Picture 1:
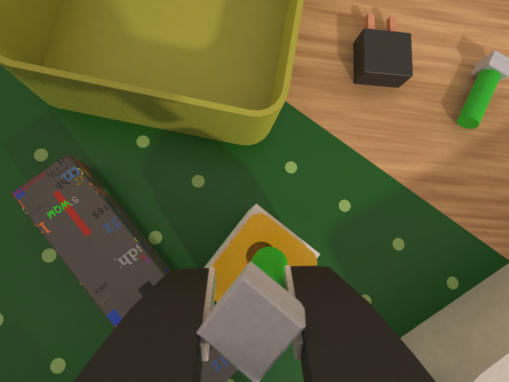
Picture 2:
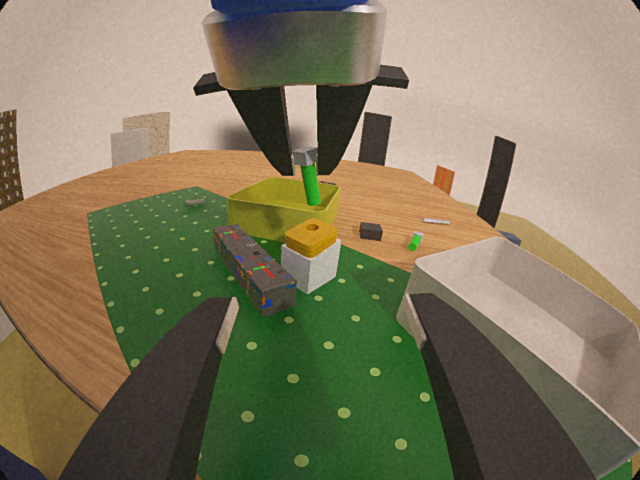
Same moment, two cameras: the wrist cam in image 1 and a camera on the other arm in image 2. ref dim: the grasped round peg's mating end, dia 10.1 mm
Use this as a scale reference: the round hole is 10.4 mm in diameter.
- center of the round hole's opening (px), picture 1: (261, 256)
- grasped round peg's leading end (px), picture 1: (269, 264)
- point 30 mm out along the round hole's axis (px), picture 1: (265, 278)
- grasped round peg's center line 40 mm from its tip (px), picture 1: (249, 328)
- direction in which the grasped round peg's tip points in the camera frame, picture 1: [0.14, -0.02, 0.99]
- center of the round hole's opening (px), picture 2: (312, 227)
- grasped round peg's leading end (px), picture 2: (314, 202)
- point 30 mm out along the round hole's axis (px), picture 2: (311, 190)
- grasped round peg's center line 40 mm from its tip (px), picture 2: (304, 150)
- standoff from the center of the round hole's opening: 19.9 mm
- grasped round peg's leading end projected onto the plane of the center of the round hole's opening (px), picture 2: (314, 226)
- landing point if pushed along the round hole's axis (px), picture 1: (265, 252)
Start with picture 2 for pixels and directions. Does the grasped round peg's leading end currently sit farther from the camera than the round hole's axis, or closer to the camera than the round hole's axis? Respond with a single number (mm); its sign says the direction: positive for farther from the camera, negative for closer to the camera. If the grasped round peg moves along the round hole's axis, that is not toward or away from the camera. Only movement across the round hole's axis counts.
1.3
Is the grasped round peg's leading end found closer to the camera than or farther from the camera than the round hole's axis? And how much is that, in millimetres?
farther, 1.3 mm
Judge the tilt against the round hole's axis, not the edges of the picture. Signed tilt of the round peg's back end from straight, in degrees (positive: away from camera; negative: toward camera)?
-3°
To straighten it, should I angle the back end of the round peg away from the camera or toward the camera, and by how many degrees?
Away from the camera, 3 degrees
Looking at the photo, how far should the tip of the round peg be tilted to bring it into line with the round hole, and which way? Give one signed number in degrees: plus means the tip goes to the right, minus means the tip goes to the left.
-8°
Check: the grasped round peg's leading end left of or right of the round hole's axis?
right
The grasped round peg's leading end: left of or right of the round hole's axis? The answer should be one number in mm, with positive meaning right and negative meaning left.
1.7
